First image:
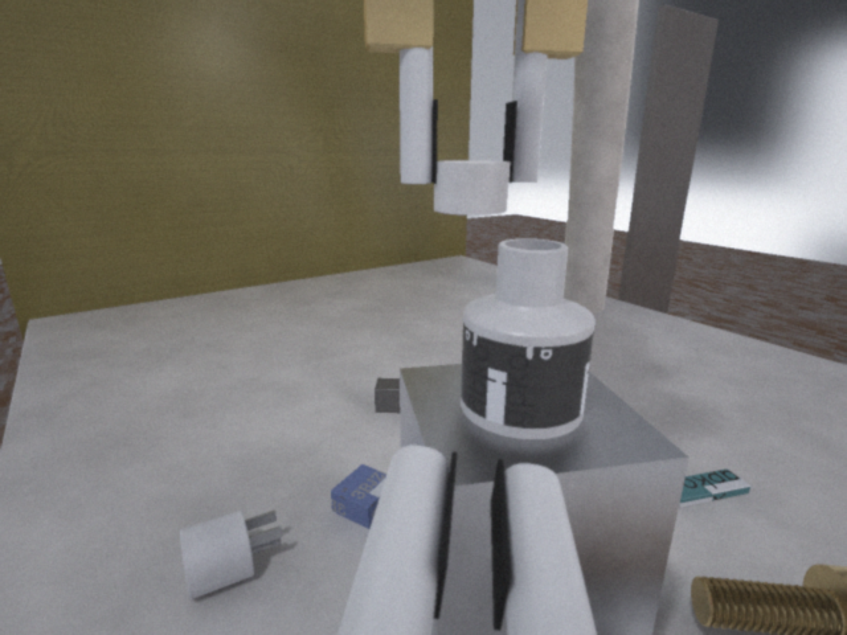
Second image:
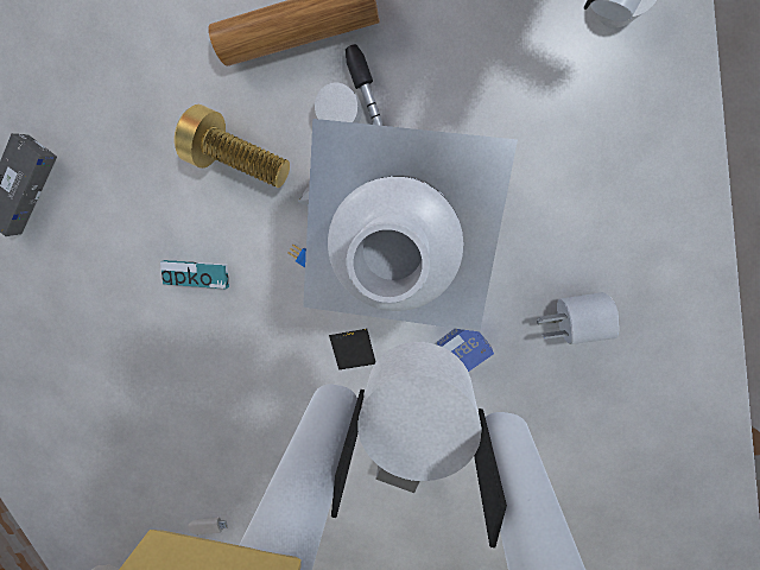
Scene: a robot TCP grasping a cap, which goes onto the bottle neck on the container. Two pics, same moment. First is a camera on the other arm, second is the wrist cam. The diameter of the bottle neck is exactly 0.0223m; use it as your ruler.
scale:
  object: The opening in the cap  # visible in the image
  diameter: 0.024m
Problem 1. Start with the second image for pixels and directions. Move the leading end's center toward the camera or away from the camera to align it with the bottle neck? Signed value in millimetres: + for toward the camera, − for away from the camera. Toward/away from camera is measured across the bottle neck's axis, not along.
30.8

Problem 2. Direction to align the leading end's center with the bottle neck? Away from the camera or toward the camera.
toward

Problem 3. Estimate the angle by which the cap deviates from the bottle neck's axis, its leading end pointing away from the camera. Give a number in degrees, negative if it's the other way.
0
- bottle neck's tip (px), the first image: (533, 244)
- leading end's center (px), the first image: (470, 210)
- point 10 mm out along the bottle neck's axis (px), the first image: (535, 213)
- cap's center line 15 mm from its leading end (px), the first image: (471, 168)
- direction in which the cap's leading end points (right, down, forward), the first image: [-0.01, 0.95, 0.32]
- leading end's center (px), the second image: (419, 388)
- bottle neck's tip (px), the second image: (387, 264)
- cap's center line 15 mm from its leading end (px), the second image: (418, 423)
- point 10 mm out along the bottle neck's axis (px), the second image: (383, 273)
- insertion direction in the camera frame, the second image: [0.11, -0.28, 0.95]
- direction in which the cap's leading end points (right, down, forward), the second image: [0.11, -0.28, 0.95]
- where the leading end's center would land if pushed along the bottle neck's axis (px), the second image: (419, 374)
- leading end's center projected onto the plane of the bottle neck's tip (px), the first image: (469, 230)
